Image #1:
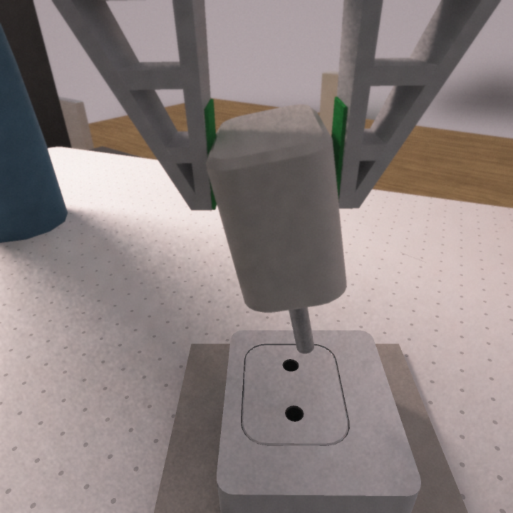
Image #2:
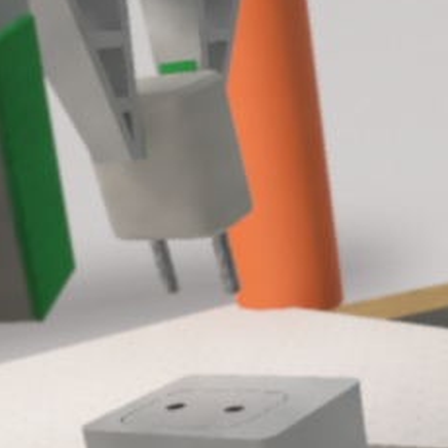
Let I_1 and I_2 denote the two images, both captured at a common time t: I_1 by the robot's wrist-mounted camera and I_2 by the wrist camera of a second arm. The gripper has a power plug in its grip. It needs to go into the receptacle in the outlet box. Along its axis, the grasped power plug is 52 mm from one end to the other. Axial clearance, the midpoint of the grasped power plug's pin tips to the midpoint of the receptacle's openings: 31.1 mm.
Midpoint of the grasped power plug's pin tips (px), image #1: (302, 322)
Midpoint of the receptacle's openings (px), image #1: (292, 387)
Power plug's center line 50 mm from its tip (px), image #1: (267, 139)
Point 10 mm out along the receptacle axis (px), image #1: (293, 365)
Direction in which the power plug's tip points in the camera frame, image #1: [0.20, 0.83, 0.52]
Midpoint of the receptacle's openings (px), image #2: (204, 407)
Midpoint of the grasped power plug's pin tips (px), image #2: (202, 292)
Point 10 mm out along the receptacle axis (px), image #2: (198, 371)
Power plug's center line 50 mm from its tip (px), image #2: (149, 94)
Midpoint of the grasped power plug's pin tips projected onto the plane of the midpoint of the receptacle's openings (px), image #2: (221, 406)
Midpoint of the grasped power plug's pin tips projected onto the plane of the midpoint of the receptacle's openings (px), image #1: (297, 399)

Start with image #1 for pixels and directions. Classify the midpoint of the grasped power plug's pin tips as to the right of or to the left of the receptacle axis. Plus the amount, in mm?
Right, 2 mm

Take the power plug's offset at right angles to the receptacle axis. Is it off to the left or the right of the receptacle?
right

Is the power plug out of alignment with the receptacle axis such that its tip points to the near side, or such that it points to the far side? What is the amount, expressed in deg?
Far side, 2 degrees

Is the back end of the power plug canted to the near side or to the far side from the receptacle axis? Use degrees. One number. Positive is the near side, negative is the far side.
2

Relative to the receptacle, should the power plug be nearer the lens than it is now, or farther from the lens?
Farther

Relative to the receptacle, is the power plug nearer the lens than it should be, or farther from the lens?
Nearer

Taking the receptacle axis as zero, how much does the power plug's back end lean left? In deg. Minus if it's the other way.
10

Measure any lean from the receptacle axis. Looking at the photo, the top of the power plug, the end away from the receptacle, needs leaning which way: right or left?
right
